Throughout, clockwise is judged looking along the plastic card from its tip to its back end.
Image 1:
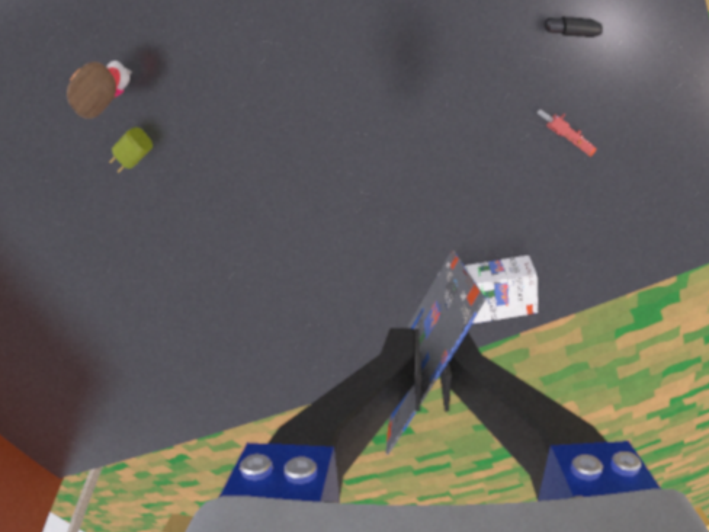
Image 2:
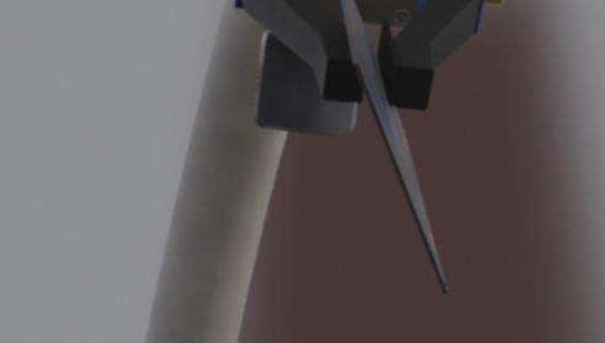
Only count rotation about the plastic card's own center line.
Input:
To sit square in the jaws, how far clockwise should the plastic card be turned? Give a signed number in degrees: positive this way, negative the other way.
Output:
28
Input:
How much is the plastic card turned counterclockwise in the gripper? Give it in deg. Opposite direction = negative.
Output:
28
